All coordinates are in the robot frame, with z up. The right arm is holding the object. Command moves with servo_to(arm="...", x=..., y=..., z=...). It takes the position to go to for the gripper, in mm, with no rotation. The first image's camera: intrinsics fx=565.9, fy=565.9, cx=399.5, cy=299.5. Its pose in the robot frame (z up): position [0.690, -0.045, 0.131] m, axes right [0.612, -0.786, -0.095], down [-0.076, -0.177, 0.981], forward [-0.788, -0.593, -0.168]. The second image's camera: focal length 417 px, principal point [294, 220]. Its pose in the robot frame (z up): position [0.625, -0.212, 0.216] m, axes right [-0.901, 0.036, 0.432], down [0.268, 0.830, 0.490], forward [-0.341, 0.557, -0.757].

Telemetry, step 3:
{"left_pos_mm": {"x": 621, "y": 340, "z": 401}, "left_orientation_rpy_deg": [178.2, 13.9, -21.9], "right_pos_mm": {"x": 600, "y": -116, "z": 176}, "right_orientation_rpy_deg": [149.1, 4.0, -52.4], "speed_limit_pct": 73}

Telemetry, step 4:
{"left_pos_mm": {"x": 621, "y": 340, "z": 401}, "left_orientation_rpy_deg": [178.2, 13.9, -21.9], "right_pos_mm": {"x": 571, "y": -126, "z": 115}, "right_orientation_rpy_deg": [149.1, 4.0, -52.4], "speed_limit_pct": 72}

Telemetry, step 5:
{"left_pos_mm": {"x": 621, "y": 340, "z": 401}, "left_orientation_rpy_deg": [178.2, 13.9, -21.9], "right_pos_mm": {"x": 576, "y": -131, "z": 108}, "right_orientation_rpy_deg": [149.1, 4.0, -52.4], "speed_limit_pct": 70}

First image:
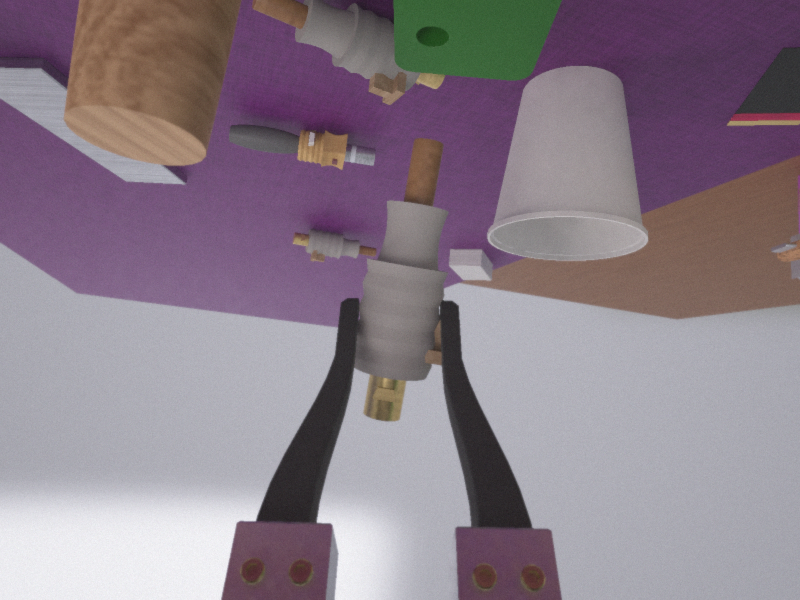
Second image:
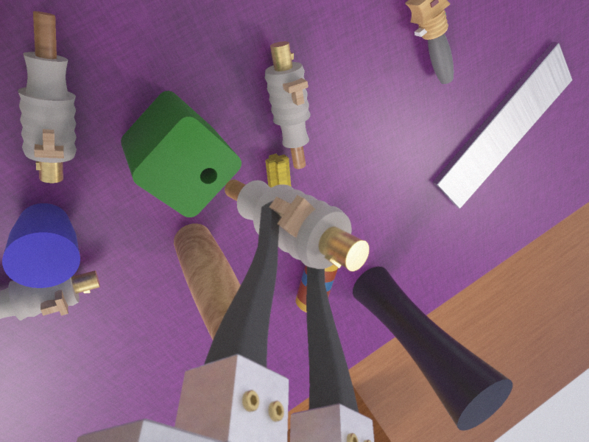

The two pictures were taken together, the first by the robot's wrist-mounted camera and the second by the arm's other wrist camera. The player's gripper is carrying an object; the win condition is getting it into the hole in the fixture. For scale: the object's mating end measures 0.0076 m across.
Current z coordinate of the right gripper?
108 mm

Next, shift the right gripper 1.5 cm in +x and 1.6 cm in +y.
servo_to(arm="right", x=591, y=-115, z=108)

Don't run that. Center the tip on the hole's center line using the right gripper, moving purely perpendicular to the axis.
servo_to(arm="right", x=580, y=-126, z=108)
